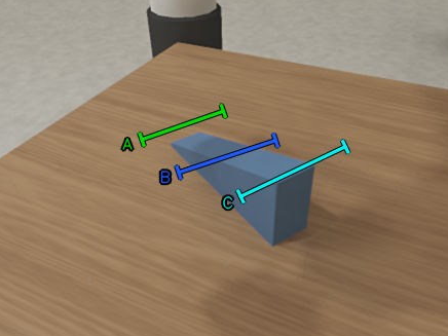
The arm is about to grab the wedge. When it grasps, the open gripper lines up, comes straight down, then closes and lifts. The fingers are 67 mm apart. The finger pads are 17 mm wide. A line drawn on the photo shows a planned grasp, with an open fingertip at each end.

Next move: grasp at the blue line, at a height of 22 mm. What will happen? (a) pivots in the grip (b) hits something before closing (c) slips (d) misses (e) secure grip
e
